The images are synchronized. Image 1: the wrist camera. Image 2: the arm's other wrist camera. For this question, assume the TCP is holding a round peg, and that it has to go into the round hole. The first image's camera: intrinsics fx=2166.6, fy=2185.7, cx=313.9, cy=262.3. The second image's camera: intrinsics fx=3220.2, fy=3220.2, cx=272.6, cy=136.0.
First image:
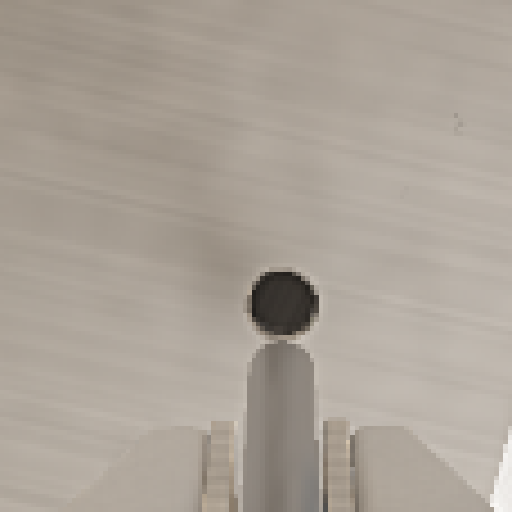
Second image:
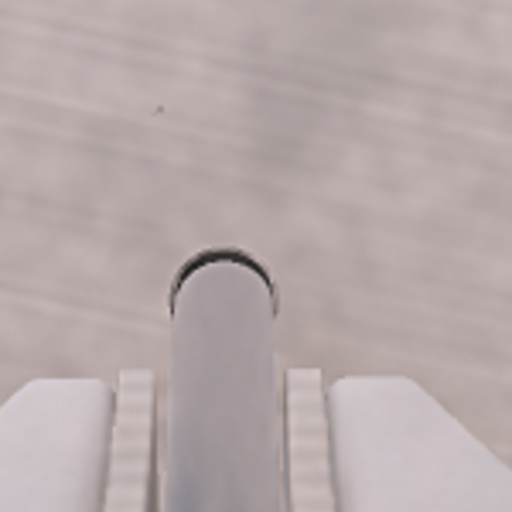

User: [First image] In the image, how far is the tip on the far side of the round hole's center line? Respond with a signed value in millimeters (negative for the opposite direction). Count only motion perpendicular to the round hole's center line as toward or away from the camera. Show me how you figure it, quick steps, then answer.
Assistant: The first image: tip at (281, 370), round hole at (282, 305)
The second image: tip at (224, 305), round hole at (224, 299)
Let g be the gap along the axis, d the offset away from the first image's camera, and s the offset to the right in the first image
s ≈ 0.0 mm
In the first image it looks 4.9 mm out along the axis: 0.25 g + 0.97 d = 4.9
In the second image it looks 0.3 mm out along the axis: 0.28 g - 0.96 d = 0.3
Solving: g = 9.8 mm, d = 2.5 mm
So: +2.5
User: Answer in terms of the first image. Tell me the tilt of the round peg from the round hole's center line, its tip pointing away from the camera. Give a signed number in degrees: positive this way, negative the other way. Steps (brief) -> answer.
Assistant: If it were straight, the round peg would be seen about 16° from end-on
It's seen about 16° from end-on
Its back end leans 16 - 16 = 0°
So: 0
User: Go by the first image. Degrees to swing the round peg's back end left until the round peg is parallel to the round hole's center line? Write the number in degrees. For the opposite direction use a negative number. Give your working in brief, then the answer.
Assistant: Tip at (281, 370)
30 mm back along its center line: (280, 508)
If it were straight, that would be at (280, 508)
The difference has a component of 0.0 px right
At about 16.13 px/mm, that's 0.0 / 16.13 = 0.0 mm
Its back end leans asin(0.0 / 30) = 0° that way
So: 0
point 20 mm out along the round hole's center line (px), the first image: (281, 377)
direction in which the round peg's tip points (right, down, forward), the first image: [-0.01, -0.23, 0.97]
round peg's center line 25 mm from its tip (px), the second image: (222, 470)
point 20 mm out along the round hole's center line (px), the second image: (223, 418)
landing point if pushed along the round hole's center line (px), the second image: (224, 254)
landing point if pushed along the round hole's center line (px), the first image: (281, 336)
